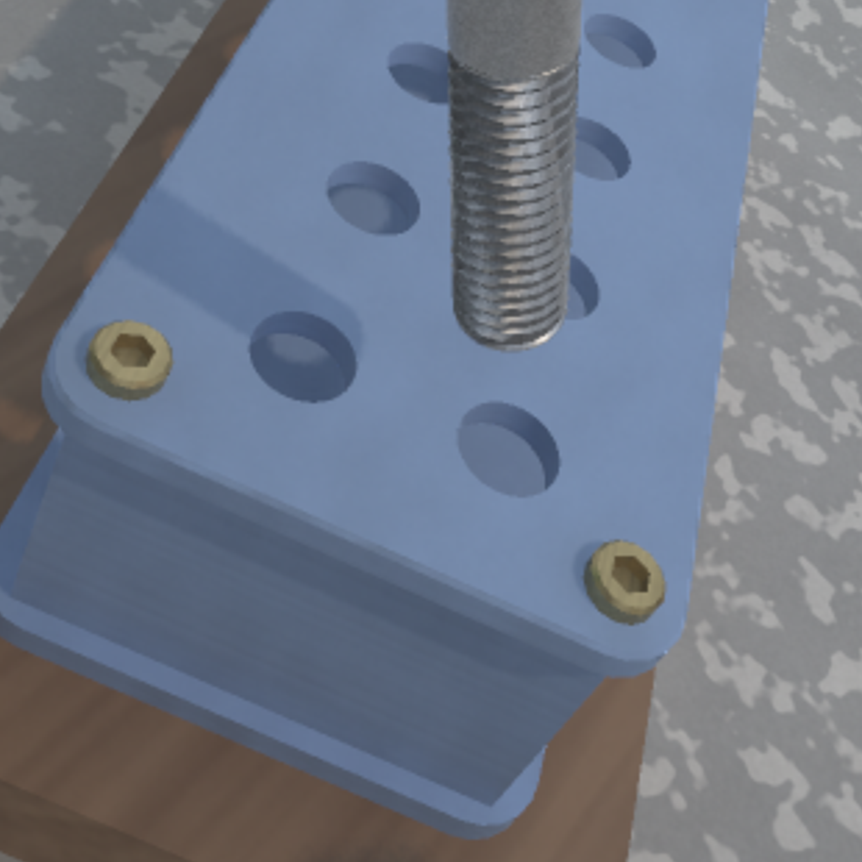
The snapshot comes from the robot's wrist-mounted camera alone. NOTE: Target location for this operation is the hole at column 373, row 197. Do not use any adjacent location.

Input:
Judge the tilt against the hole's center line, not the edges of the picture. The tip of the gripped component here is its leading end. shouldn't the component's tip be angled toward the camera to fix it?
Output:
yes

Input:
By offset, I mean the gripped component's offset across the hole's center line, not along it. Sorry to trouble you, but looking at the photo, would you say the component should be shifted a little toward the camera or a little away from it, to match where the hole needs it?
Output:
away

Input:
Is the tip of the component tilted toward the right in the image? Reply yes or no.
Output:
yes

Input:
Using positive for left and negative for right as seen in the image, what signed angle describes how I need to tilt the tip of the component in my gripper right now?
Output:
20.2°

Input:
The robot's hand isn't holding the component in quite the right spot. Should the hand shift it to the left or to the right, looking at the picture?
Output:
It should shift it to the left.

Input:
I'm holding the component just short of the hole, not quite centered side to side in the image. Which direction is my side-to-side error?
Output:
Rightward.

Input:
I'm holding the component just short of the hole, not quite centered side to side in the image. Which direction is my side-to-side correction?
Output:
Leftward.
